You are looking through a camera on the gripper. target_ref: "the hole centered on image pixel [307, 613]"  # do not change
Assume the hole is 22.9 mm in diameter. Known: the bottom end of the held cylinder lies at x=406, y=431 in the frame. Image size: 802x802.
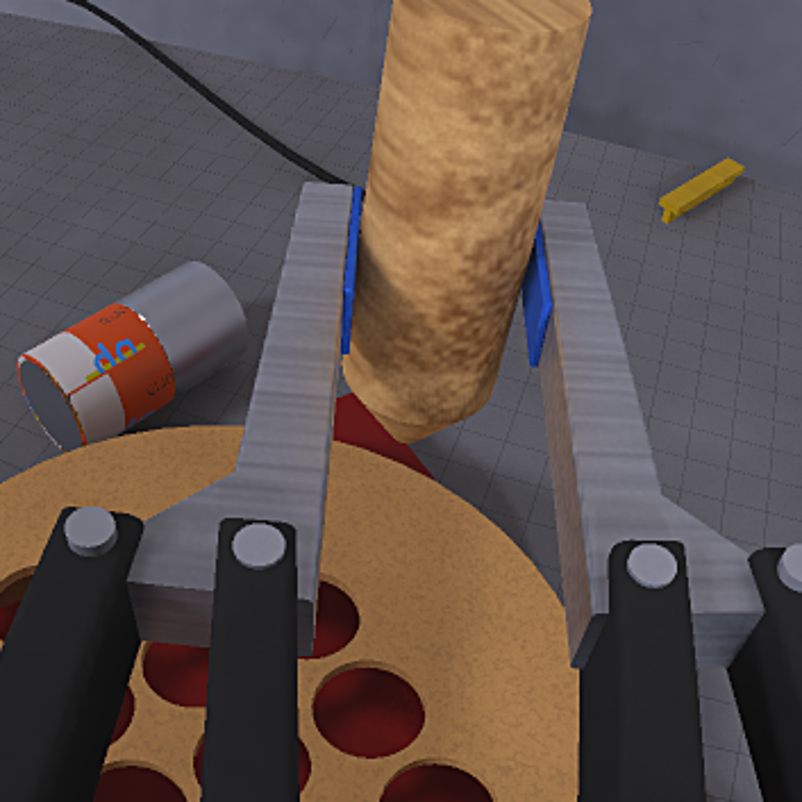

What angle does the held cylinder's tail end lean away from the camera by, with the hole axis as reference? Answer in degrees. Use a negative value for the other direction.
0
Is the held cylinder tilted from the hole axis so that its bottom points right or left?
left
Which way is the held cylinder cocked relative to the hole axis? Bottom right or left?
left
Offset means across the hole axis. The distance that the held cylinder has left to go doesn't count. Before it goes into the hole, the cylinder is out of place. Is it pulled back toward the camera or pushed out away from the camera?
Pulled back
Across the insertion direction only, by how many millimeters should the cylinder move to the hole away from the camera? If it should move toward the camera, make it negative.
+11.3 mm
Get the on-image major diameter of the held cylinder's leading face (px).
32
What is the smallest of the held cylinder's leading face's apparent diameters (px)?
23
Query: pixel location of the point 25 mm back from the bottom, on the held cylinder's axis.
x=431, y=308
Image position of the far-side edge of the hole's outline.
x=311, y=570
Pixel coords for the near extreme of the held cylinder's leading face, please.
x=405, y=443
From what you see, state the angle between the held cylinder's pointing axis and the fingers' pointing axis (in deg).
91
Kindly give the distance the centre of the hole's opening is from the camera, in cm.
21.8 cm
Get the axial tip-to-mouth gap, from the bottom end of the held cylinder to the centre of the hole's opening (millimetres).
71.4
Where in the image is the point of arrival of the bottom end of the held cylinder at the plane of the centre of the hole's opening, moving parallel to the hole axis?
x=377, y=664
